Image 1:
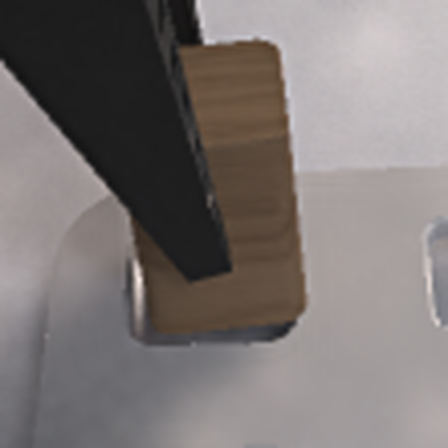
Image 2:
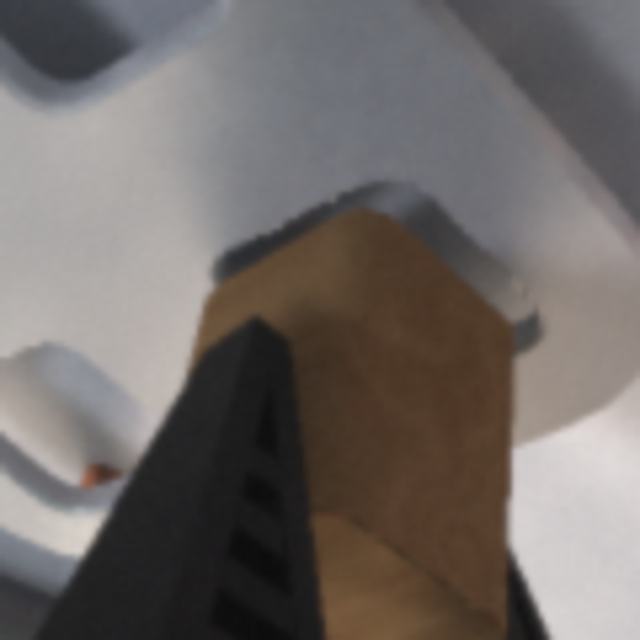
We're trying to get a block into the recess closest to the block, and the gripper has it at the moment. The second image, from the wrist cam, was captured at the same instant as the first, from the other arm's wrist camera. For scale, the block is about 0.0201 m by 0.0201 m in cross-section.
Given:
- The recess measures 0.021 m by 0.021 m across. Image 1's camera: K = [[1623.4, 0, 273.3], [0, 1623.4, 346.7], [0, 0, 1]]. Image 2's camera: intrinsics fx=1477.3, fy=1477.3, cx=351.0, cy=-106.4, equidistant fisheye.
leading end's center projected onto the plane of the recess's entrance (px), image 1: (226, 280)
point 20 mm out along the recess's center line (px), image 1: (200, 164)
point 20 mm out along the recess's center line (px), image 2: (338, 498)
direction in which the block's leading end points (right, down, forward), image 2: [0.10, -0.49, 0.86]
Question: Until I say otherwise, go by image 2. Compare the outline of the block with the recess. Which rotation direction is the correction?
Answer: Clockwise
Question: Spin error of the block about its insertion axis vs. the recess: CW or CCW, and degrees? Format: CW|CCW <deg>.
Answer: CCW 3
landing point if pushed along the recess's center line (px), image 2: (361, 314)
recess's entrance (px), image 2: (378, 303)
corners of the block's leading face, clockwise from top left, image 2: (189, 300), (371, 194), (531, 338), (350, 429)
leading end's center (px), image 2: (359, 321)
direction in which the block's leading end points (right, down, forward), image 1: [0.09, 0.70, 0.71]
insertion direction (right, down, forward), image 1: [0.04, 0.69, 0.73]
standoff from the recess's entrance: 0.8 mm
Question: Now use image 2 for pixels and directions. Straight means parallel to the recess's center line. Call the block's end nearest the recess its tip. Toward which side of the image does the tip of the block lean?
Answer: Left
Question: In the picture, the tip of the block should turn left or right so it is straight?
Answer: right
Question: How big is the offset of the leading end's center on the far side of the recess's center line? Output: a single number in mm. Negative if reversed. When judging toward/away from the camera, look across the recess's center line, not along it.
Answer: +1.7
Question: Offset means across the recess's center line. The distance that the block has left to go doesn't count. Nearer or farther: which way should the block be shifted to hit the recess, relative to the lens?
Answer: Nearer
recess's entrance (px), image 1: (210, 282)
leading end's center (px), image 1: (226, 275)
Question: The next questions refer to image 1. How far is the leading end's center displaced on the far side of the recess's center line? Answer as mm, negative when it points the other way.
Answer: +0.2
